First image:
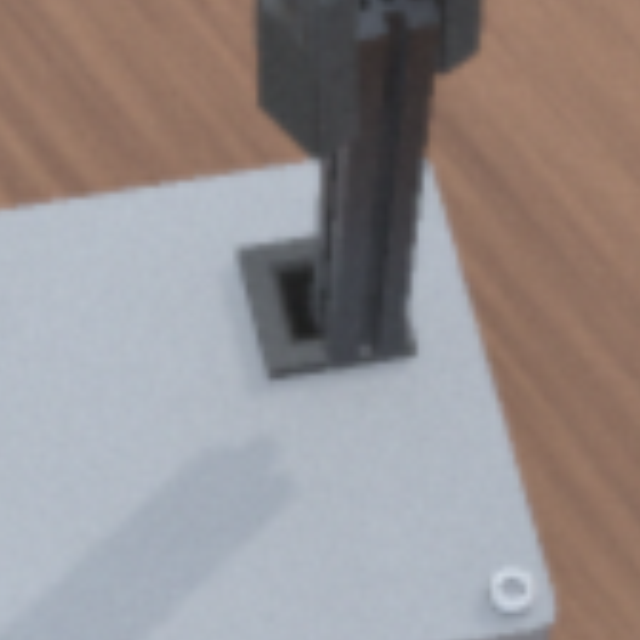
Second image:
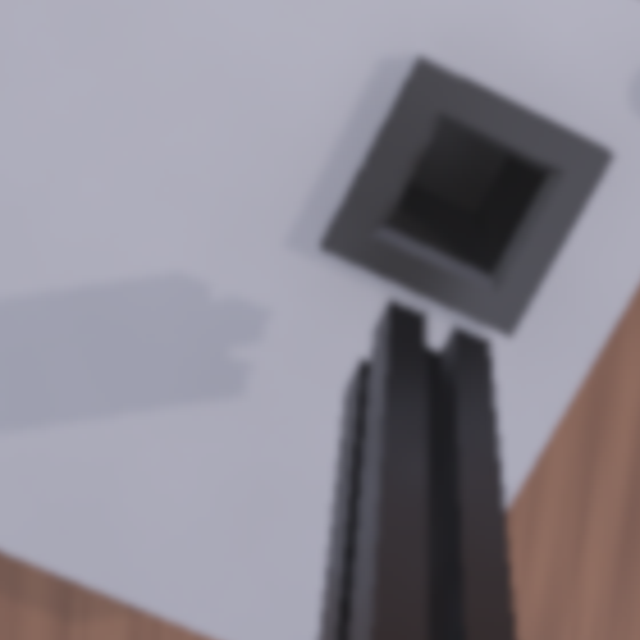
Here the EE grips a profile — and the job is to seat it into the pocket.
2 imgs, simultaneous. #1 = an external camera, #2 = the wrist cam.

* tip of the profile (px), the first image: (357, 332)
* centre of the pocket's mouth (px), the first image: (327, 296)
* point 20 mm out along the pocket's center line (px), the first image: (334, 216)
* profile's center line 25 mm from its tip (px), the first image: (365, 241)
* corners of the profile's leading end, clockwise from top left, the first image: (311, 309), (382, 292), (403, 356), (330, 372)
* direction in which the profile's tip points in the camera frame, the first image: [-0.01, 0.44, 0.90]
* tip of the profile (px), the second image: (417, 365)
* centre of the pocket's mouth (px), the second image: (467, 203)
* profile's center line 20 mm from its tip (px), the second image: (415, 483)
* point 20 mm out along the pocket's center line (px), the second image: (486, 280)
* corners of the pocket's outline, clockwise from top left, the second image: (441, 123), (551, 176), (492, 281), (384, 230)
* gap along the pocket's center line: 10.6 mm
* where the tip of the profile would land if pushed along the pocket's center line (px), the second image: (412, 319)
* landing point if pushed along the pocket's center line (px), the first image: (352, 373)
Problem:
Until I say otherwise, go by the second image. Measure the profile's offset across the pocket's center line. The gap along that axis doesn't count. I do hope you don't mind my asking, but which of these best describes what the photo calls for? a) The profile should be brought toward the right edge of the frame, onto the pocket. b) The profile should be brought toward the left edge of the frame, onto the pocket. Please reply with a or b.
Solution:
a
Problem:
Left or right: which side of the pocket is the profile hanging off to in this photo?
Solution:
left
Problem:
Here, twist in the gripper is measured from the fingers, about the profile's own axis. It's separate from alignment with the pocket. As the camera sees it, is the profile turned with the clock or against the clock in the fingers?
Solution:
with
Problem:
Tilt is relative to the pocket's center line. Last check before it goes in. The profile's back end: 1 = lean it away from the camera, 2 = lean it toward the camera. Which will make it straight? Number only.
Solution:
2
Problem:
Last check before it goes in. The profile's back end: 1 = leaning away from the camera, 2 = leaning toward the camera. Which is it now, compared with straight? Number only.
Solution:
1
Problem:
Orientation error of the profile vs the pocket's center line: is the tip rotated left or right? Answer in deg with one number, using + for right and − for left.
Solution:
3
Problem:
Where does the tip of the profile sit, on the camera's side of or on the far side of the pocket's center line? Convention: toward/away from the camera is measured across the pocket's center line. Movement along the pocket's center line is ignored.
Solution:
far side
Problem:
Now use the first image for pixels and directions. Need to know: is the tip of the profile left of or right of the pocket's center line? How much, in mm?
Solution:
4.5 mm right
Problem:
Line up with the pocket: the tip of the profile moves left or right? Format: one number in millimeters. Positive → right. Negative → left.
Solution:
-4.5
